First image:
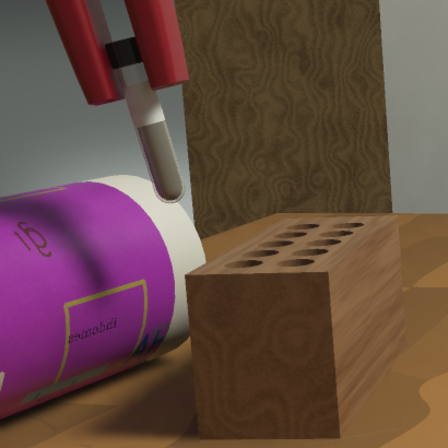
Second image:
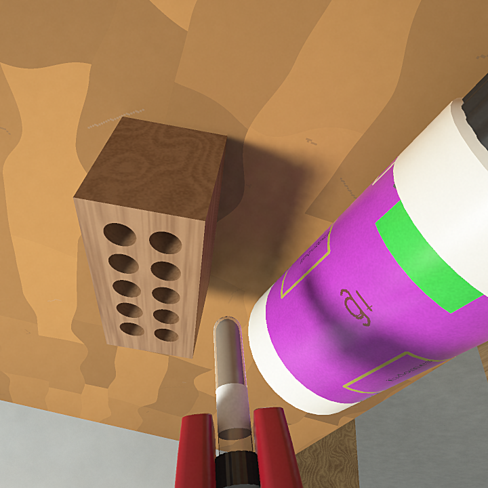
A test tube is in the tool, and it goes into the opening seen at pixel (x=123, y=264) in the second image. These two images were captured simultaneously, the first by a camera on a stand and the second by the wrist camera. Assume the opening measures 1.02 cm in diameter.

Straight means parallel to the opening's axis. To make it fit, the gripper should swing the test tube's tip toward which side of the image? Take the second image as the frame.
Right
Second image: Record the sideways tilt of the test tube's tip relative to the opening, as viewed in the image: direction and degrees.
Left, 11°
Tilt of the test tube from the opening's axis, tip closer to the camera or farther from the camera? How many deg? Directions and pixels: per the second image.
Farther, 4°
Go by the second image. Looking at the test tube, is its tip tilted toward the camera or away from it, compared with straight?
away
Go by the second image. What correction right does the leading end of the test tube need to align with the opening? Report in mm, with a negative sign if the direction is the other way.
-35.5
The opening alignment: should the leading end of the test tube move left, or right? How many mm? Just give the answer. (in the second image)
Left, 35.5 mm
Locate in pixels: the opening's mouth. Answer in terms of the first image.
(310,252)
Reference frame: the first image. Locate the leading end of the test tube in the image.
(174,202)
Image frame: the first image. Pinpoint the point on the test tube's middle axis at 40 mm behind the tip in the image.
(130,60)
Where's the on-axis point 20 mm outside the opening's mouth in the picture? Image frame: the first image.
(304,180)
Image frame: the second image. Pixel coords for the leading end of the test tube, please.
(226,318)
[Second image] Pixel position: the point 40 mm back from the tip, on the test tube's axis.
(236,463)
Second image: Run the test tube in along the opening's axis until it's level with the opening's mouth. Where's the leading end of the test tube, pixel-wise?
(233,278)
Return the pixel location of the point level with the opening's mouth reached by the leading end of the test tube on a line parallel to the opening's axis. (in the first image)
(179,257)
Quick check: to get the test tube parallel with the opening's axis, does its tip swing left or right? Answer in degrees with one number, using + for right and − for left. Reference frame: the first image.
-12
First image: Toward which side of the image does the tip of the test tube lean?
Right
